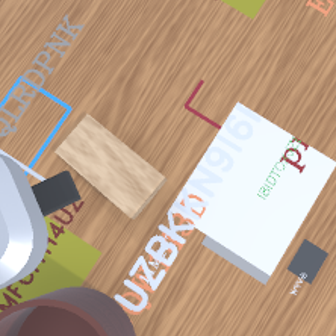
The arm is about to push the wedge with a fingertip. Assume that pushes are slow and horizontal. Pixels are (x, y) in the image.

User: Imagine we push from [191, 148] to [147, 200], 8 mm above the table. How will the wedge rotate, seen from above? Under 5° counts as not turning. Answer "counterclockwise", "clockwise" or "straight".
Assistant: clockwise
